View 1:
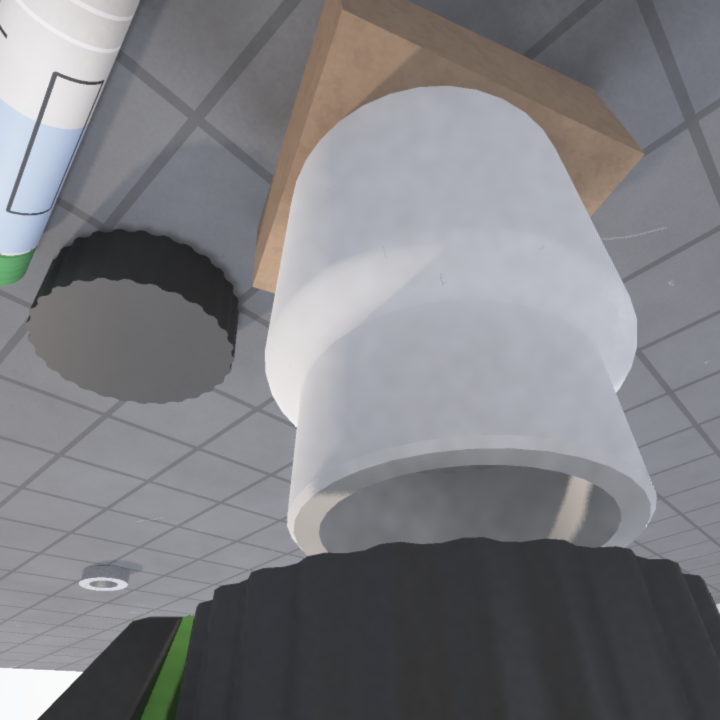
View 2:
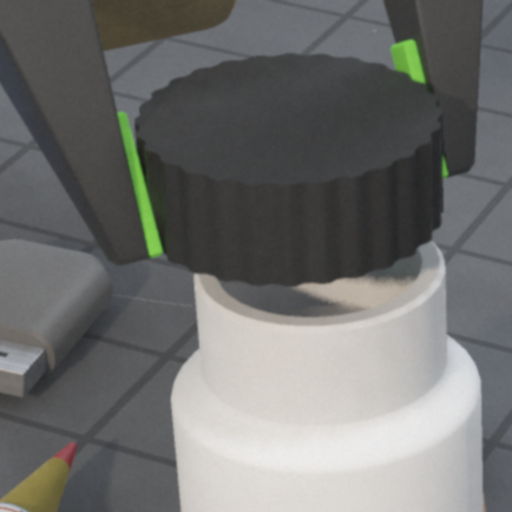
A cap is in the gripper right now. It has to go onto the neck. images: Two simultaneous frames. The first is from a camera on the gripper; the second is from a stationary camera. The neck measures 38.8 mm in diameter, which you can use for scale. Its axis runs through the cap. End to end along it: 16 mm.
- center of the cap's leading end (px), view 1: [440, 630]
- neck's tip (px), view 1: [464, 537]
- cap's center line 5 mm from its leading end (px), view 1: [447, 692]
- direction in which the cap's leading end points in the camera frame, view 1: [-0.01, -0.76, 0.66]
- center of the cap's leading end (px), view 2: [292, 214]
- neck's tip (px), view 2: [319, 265]
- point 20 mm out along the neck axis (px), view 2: [312, 148]
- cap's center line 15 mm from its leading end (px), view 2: [288, 124]
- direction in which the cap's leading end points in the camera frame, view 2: [0.03, 0.84, 0.53]
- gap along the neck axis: 9.5 mm
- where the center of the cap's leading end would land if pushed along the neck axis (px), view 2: [295, 268]
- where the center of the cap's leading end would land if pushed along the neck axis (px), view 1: [432, 533]

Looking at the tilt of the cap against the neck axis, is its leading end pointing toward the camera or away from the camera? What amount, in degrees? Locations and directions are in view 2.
toward, 0.5°

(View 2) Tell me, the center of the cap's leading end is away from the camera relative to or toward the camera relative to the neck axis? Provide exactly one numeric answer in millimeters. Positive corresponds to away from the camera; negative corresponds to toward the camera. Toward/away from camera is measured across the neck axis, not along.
-0.6

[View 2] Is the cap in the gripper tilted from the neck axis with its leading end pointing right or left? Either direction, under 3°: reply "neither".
neither

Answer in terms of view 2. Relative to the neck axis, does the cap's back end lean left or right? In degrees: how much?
right, 1.0°

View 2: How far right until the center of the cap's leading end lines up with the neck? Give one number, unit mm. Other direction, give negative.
3.6

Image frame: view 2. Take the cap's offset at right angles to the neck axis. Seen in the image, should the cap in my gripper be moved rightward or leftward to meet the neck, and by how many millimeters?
Rightward, 3.6 mm
